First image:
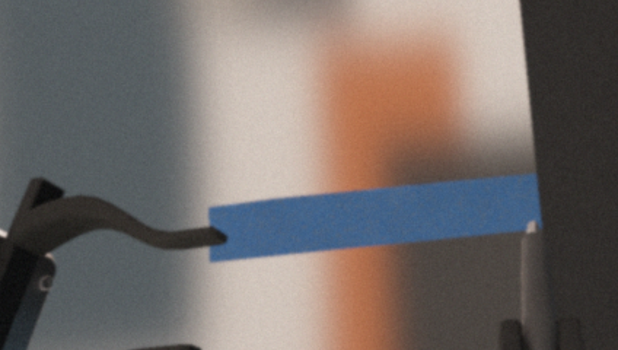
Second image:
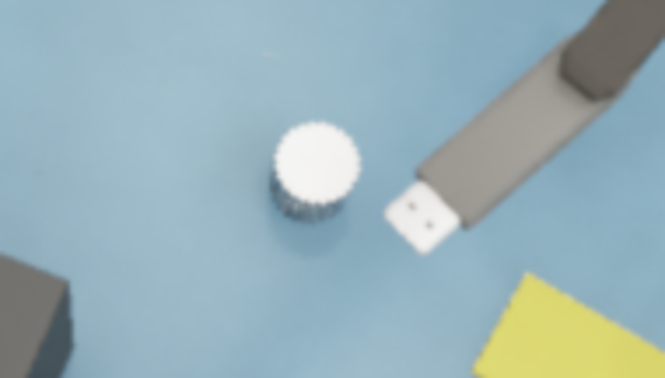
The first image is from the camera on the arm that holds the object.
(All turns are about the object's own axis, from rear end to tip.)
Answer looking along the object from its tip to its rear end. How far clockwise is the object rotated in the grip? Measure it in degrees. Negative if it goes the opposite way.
-4.4
